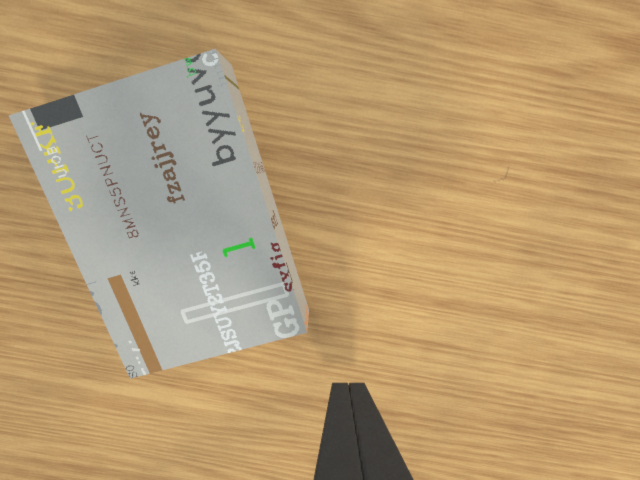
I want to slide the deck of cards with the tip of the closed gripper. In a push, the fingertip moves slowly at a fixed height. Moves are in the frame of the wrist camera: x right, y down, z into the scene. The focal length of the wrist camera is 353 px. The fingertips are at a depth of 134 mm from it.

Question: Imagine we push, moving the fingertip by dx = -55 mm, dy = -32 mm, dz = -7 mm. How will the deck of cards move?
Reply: It slides, and turns clockwise by about 15° (seen from above).

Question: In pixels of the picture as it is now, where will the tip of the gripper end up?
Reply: [195, 315]

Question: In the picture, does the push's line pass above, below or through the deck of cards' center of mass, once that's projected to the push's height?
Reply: Below it
